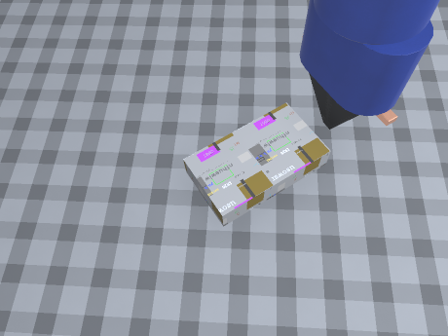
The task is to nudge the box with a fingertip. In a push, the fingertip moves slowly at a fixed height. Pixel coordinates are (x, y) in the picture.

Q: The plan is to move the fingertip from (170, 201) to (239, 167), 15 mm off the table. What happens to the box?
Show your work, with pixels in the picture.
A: In the picture, it goes mostly right.
The center of mass is at (256, 161).
The push's line passes through the center of mass.
Pushing right, through the center of mass, slides it with almost no turn.
Answer: It slides along with almost no turn.
